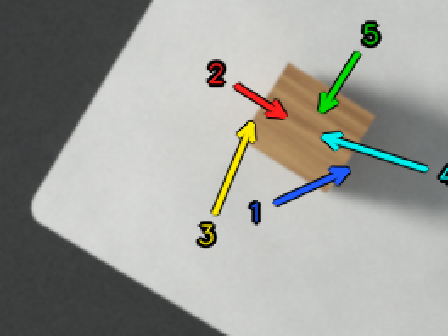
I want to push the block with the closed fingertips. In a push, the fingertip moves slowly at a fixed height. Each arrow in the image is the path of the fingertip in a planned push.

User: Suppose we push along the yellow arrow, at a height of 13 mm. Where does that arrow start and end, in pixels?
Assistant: From (215, 212) to (251, 124)

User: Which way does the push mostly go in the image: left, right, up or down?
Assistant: up

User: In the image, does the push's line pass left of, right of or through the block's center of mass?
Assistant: Left of it

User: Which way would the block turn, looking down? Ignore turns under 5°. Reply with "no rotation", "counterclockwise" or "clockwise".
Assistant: clockwise
